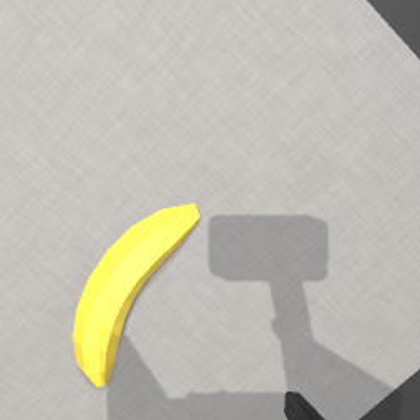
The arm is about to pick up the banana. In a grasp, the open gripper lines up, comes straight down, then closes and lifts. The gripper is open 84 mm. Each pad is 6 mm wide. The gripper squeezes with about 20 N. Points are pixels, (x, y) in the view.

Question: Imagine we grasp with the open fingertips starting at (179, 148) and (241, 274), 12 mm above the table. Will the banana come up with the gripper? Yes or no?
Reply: No
